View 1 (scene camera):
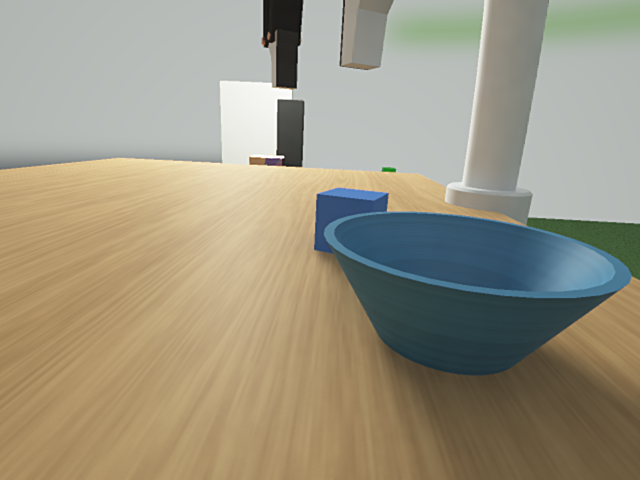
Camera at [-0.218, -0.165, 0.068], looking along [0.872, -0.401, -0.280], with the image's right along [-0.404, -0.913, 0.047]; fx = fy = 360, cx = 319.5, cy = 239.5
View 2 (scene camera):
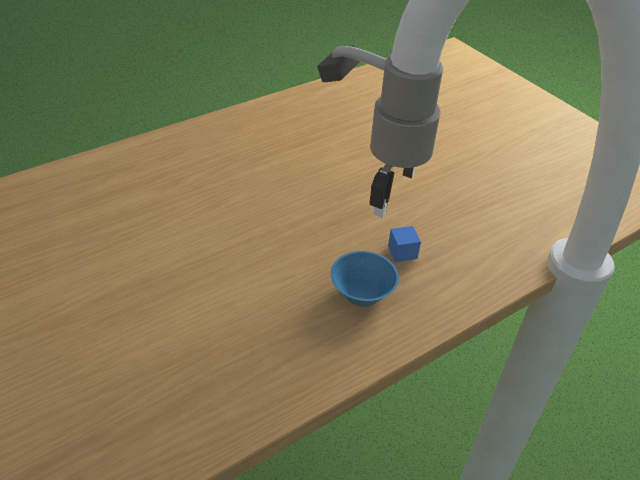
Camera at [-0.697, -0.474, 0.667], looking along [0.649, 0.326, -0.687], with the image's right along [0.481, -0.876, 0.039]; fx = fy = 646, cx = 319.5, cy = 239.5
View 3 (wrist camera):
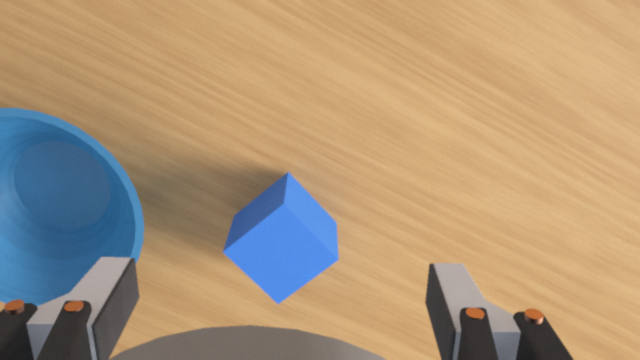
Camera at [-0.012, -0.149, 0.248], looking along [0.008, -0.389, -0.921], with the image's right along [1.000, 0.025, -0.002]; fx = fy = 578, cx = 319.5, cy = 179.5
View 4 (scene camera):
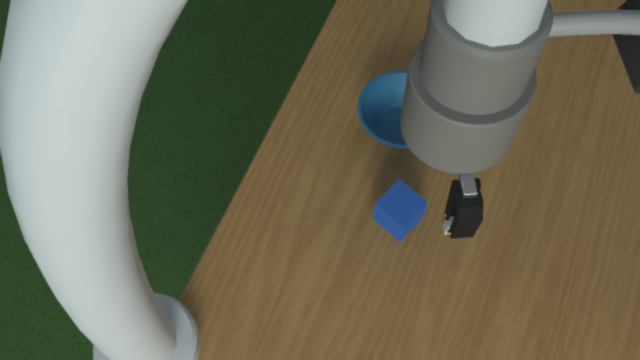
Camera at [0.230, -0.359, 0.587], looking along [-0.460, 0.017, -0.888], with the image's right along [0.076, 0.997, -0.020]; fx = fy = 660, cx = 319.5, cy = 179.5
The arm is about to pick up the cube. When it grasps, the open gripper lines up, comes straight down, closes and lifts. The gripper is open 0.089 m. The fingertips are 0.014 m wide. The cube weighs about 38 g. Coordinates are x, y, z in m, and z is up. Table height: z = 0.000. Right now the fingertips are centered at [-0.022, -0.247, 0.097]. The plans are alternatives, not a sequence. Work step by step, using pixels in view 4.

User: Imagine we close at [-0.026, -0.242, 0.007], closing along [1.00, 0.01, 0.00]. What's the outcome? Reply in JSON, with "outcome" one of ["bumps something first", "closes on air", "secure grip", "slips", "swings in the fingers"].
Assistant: Open fingertips: [425, 171] and [440, 255]
Their height above the table: 0.007 m
Way in: a finger hits the bowl at [420, 146].
Answer: {"outcome": "bumps something first"}

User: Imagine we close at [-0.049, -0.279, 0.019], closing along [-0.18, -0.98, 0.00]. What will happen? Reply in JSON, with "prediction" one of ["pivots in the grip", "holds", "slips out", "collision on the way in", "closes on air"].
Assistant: Open fingertips: [346, 185] and [439, 193]
Their height above the table: 0.019 m
Way in: clear.
The fingers overlap it by 0.016 m from their tips.
They meet a corner or a slope.
That's too steep for friction to hold.
Answer: {"prediction": "slips out"}
